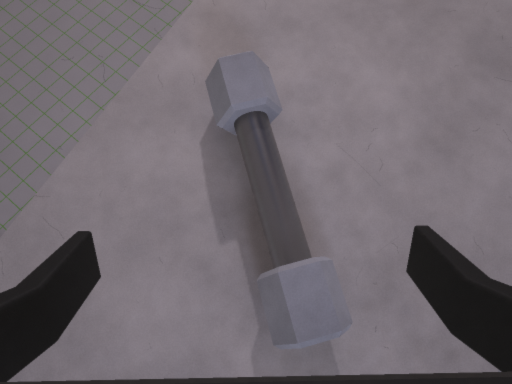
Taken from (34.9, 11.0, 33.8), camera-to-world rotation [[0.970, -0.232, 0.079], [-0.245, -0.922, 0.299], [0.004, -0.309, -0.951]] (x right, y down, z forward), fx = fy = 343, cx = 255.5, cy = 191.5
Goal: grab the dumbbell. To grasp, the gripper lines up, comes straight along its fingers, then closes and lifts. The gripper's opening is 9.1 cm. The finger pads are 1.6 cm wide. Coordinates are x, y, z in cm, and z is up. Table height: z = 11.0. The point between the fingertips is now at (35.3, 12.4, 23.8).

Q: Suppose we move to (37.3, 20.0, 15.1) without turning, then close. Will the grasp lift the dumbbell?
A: No

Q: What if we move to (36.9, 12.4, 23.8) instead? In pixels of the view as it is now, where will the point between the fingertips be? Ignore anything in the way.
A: (307, 239)

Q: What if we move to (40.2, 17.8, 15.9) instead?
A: (316, 158)

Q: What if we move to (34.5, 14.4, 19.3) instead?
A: (225, 224)

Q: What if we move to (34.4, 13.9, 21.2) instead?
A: (221, 227)

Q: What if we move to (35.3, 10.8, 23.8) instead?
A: (267, 308)

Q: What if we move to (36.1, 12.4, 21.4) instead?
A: (277, 255)
